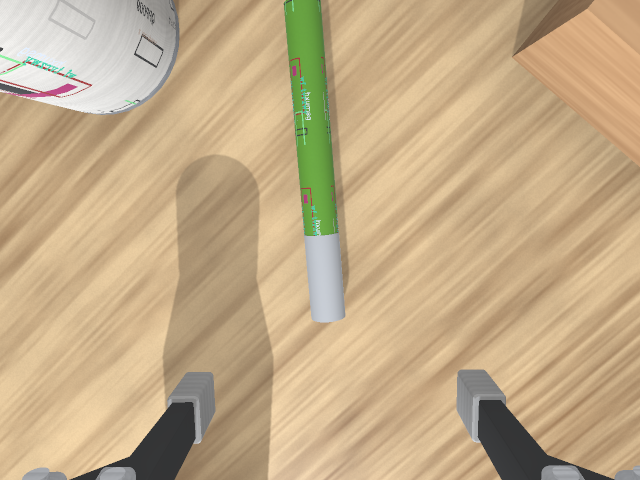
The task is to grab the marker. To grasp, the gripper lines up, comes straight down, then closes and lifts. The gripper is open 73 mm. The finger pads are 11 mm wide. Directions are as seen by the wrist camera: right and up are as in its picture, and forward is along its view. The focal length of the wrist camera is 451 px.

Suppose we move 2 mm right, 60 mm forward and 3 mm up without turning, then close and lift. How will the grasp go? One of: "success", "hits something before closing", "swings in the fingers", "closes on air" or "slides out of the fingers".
closes on air

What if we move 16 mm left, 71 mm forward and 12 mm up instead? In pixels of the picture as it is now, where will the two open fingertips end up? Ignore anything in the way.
(216, 314) and (375, 312)
